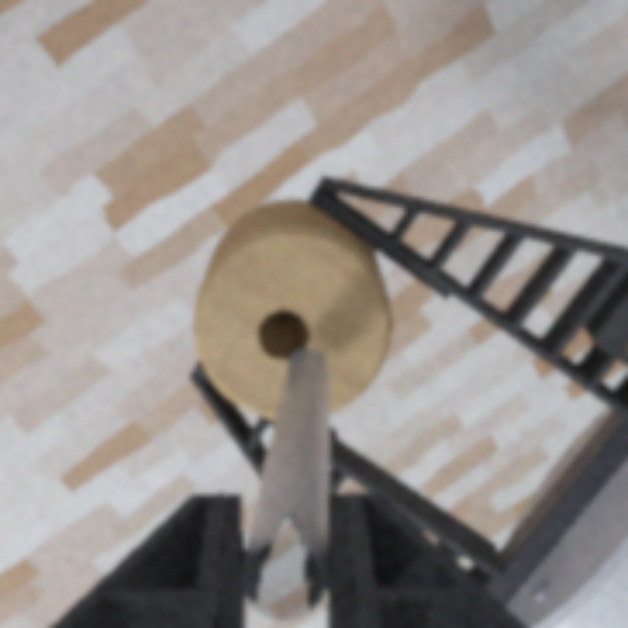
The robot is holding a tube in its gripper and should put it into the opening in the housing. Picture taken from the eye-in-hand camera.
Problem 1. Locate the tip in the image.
[308, 369]

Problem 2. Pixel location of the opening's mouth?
[283, 335]

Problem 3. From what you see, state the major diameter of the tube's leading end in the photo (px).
42

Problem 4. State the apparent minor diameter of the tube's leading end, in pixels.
42

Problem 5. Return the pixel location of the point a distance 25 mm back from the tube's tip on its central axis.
[305, 390]

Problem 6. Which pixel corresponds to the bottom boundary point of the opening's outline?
[283, 361]

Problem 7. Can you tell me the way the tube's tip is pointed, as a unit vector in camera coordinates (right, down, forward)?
[0.03, -0.24, 0.97]

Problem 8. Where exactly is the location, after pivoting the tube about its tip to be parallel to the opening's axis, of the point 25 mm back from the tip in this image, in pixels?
[308, 409]

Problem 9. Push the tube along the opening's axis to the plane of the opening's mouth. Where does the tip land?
[307, 357]

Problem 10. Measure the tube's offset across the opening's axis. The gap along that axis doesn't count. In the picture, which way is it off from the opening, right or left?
right

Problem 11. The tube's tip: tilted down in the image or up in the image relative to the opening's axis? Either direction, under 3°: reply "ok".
Down

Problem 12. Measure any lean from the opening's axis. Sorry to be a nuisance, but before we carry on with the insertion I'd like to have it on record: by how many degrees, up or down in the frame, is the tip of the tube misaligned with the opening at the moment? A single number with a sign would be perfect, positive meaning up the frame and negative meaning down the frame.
-8°

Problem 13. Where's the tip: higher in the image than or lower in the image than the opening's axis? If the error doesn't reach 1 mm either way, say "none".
Lower

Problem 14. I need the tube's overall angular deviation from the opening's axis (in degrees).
8

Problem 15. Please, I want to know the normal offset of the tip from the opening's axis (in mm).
6.4
